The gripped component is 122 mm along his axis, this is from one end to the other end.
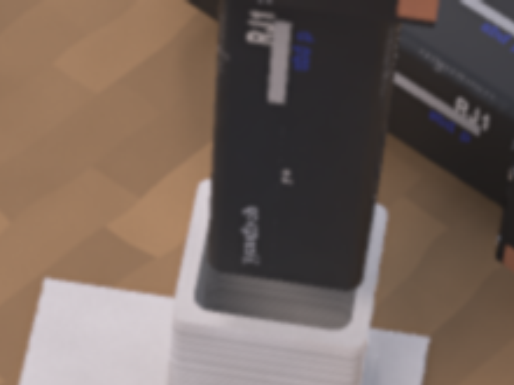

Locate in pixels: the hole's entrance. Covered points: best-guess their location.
(281, 261)
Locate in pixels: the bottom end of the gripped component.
(294, 216)
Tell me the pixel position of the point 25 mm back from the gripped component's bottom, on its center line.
(302, 134)
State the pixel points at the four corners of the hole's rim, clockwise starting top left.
(214, 192), (369, 215), (349, 333), (190, 308)
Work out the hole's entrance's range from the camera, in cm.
57.0 cm
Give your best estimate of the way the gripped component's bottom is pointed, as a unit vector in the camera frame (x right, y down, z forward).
[-0.01, 0.39, 0.92]
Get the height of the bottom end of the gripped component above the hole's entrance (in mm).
11.6
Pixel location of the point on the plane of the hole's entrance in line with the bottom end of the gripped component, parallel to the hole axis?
(288, 262)
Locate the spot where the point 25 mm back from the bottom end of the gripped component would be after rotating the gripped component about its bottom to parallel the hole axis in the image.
(306, 111)
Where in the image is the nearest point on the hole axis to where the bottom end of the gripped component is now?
(286, 215)
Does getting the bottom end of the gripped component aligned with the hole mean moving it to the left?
Yes
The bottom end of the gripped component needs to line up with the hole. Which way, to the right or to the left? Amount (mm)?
1.3 mm left
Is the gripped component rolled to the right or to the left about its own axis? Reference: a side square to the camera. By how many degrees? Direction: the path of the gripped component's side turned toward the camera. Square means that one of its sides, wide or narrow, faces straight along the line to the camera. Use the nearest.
4° left
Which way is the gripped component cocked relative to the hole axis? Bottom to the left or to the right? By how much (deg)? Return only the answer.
1° right
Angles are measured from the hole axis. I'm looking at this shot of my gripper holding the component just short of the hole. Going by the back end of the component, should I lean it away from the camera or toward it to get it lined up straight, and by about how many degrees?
Away from the camera, 11°
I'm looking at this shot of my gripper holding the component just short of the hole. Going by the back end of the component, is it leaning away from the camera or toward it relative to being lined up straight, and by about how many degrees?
Toward the camera, 11°
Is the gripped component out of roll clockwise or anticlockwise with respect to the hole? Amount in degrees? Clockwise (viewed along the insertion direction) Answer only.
0°
